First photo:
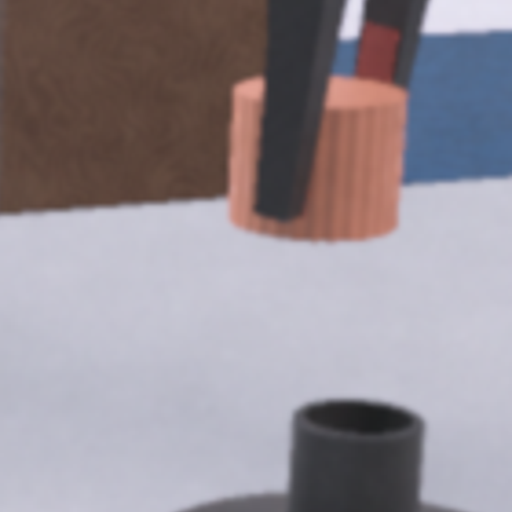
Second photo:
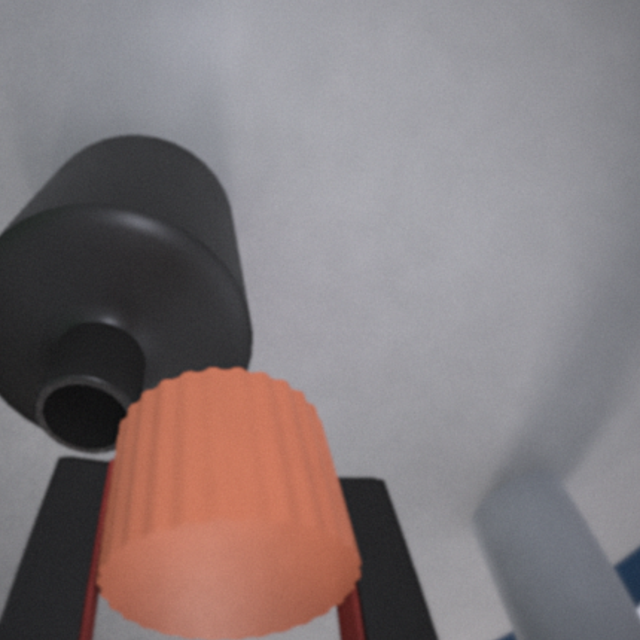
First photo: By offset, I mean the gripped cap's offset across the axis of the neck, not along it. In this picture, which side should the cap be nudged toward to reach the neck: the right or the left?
It should be nudged toward the right.

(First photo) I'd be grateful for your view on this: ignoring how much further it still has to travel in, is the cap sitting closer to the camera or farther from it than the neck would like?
farther

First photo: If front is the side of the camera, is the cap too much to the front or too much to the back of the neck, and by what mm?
Too much to the back, 28.9 mm.
